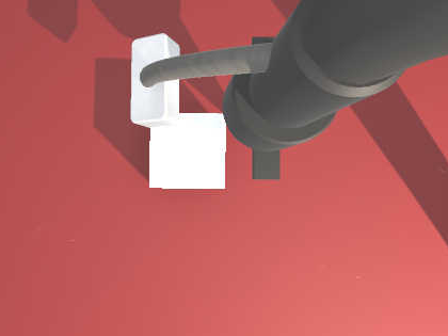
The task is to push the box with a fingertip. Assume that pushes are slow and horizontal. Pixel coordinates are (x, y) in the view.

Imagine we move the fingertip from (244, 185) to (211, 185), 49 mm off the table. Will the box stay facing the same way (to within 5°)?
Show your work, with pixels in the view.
In the view, it goes mostly left.
The center of mass is at (186, 153).
The push's line passes below the center of mass.
Pushing left, below the center of mass, turns it clockwise.
Answer: No.
